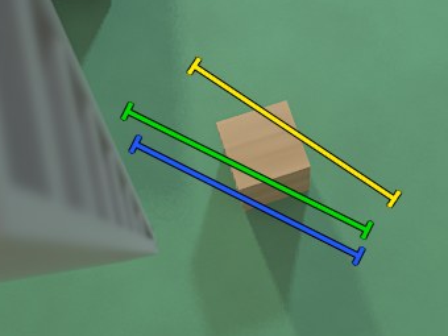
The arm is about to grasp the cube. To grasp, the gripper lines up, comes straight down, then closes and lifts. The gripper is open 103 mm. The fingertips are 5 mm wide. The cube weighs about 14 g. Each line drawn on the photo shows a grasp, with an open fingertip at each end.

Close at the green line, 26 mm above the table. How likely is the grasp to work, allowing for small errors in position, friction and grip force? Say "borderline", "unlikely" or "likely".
unlikely
